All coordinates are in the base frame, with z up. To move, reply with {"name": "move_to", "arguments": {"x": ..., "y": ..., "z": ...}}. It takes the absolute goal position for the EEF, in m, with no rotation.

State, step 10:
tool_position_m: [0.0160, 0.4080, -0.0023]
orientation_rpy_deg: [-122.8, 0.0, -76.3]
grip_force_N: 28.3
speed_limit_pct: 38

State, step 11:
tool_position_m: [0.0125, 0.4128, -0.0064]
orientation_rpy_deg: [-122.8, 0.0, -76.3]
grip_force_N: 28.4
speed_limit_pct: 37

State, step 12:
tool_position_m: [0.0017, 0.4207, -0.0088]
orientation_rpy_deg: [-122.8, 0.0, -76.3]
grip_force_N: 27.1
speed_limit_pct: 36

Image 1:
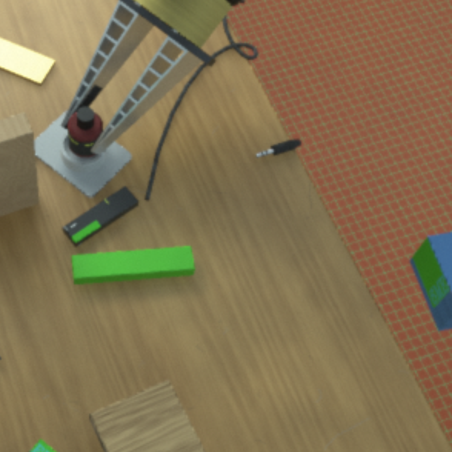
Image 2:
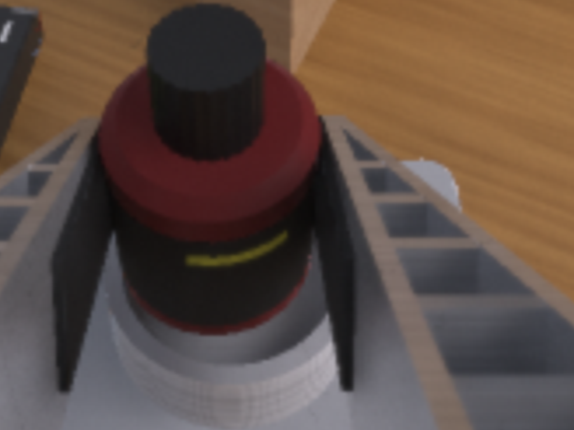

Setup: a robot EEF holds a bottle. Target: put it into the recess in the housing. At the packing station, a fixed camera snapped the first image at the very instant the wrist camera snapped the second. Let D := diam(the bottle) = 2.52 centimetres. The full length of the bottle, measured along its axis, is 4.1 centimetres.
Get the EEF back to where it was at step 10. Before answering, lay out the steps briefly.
Now at [0.0017, 0.4207, -0.0088]
Move by [0.0143, -0.0127, 0.0065]
x: 0.0017 + 0.0143 = 0.0160
y: 0.4207 - 0.0127 = 0.4080
z: -0.0088 + 0.0065 = -0.0023
=> {"name": "move_to", "arguments": {"x": 0.0160, "y": 0.4080, "z": -0.0023}}
